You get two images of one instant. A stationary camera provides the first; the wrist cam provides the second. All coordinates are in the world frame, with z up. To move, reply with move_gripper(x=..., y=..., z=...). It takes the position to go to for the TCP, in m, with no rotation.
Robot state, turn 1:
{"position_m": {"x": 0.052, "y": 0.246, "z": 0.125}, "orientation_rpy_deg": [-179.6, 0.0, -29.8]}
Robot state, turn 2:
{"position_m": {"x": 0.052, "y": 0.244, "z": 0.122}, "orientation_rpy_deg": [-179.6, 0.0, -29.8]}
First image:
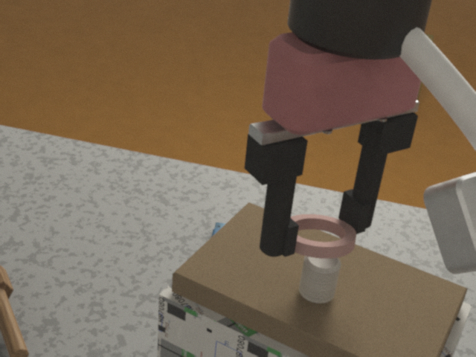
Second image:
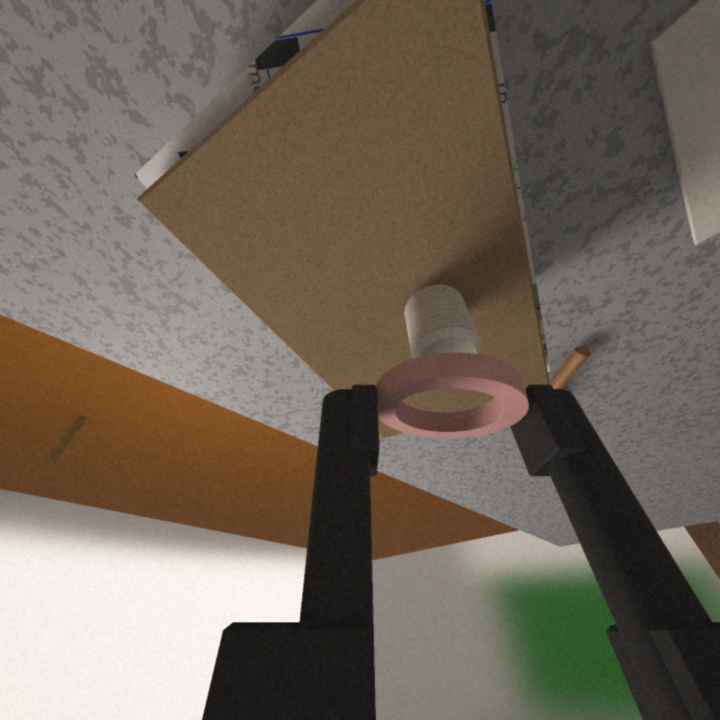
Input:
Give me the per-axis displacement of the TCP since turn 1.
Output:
{"x": 0.000, "y": -0.002, "z": -0.003}
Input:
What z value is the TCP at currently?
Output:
0.122 m
